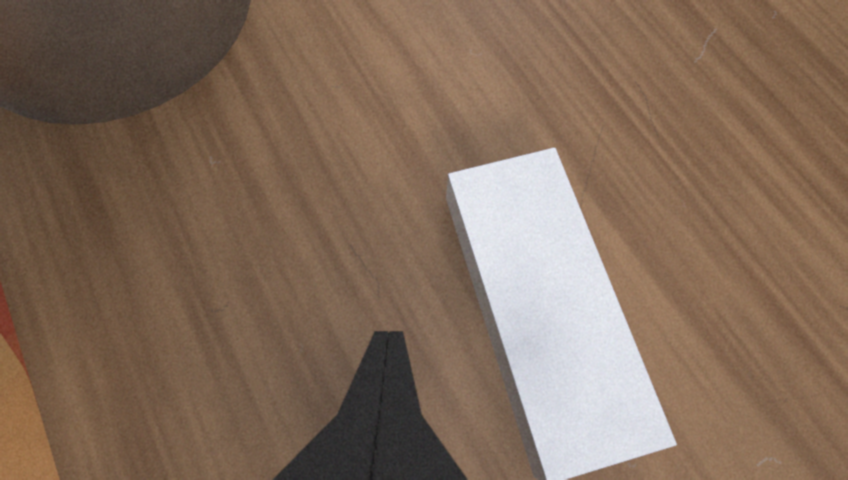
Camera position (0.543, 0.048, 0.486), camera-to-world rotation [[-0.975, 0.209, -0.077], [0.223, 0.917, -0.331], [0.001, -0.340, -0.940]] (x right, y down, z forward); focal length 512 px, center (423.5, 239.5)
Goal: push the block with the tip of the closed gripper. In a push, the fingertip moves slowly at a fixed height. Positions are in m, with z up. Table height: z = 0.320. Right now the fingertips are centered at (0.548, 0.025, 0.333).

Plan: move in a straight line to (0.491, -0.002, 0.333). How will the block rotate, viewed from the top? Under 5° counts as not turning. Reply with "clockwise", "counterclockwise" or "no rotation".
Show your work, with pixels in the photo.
The push goes from (389, 346) to (545, 224).
In the photo, it goes mostly right.
The center of mass is at (544, 304). Projected to the push's height, it's at (547, 301).
The push's line passes above the center of mass.
Pushing right, above the center of mass, turns it clockwise.
Answer: clockwise
